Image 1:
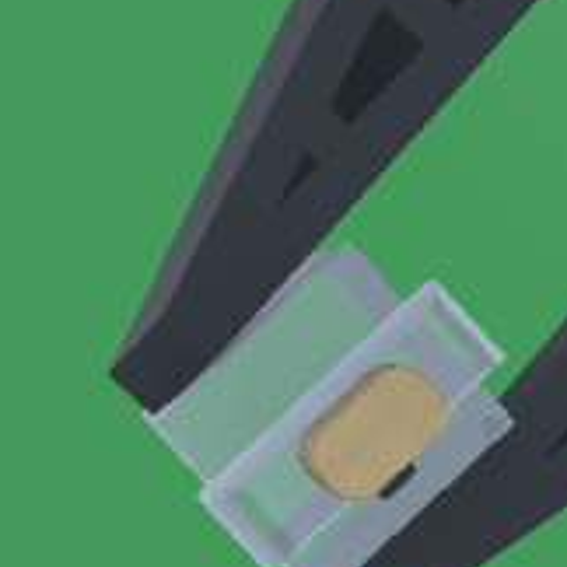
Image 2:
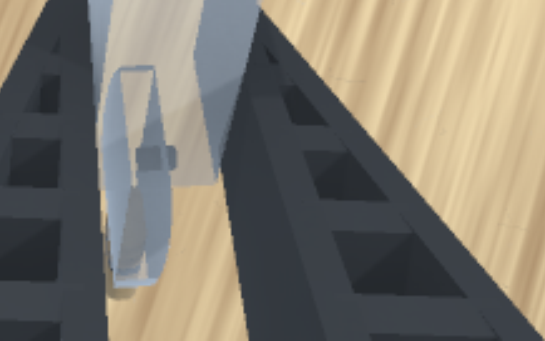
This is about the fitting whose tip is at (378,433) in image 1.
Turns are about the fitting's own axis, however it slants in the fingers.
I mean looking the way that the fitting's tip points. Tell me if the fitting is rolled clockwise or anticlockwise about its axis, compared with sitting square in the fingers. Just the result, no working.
Anticlockwise
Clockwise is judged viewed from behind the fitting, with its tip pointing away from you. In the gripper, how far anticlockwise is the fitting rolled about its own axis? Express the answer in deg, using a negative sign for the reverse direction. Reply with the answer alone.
5
